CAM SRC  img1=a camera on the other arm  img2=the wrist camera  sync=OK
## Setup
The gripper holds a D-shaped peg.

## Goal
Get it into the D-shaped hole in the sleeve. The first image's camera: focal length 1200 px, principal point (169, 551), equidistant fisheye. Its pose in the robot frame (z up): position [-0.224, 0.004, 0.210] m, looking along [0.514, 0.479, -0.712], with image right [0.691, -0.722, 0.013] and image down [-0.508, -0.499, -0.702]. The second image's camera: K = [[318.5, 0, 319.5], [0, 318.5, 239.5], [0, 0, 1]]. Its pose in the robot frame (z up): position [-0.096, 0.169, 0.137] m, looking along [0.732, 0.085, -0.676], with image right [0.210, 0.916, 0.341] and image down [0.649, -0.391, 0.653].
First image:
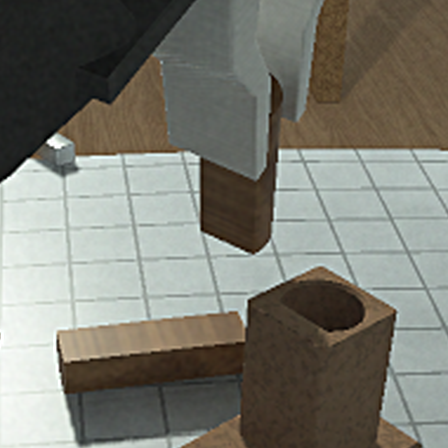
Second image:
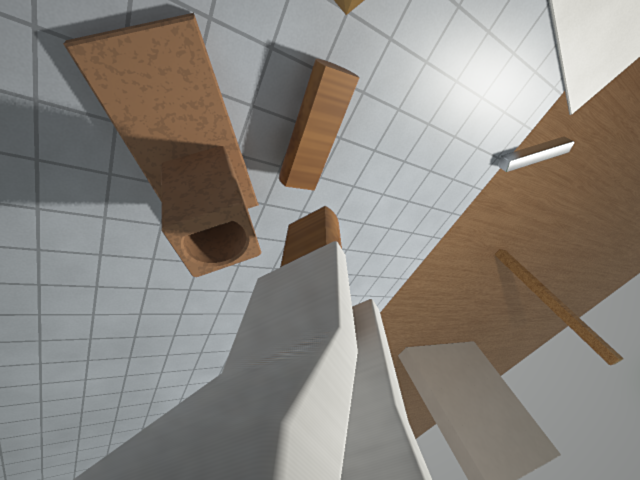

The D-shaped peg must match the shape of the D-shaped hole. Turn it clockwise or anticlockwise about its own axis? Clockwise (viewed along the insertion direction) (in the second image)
Clockwise
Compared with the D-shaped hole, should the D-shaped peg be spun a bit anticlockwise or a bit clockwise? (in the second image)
clockwise
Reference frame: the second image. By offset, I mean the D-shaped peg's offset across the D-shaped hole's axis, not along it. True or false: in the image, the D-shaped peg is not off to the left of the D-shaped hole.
True
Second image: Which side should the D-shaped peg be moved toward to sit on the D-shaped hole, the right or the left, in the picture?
left
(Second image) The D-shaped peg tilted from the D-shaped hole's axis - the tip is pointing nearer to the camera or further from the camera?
Further
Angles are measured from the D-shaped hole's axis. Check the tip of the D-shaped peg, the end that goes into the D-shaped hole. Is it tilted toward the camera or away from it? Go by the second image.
Away from it
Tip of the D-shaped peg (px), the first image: (236, 228)
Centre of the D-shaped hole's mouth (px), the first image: (322, 304)
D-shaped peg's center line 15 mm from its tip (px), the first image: (237, 194)
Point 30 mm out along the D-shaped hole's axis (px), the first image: (333, 197)
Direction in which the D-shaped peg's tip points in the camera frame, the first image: [0.03, 0.34, 0.94]
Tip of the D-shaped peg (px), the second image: (313, 226)
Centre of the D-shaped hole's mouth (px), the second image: (216, 243)
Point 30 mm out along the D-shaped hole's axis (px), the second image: (228, 311)
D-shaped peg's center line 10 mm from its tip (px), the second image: (313, 239)
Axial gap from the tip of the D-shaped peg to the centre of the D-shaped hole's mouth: 5 mm
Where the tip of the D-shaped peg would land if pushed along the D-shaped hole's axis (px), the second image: (309, 219)
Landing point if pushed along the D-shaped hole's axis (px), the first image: (235, 243)
